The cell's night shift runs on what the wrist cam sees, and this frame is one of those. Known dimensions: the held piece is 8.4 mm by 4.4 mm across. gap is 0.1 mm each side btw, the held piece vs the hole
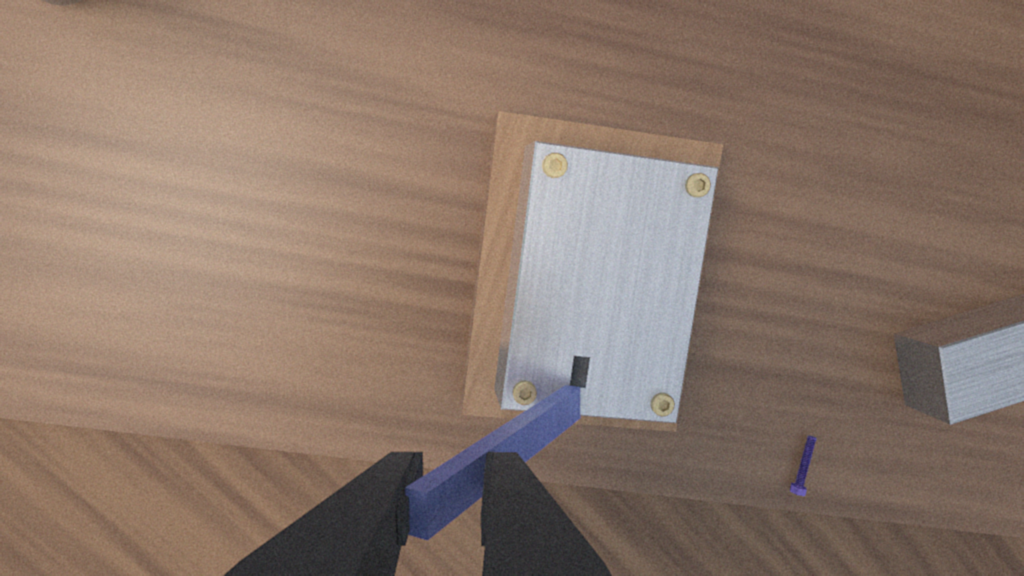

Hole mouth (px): (579, 372)
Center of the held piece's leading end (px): (572, 401)
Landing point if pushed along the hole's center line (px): (570, 398)
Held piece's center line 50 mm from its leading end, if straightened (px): (632, 486)
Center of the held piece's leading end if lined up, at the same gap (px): (581, 374)
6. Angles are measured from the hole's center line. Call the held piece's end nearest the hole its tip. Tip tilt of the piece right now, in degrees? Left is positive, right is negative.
-35°
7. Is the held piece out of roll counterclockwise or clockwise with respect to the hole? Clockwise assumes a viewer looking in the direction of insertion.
Counterclockwise
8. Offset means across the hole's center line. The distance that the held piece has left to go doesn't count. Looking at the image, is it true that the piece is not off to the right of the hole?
Yes
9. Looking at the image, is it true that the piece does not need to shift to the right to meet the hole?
No
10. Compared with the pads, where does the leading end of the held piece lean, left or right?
Right
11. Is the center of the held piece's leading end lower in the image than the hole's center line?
Yes
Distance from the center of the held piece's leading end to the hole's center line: 7.7 mm
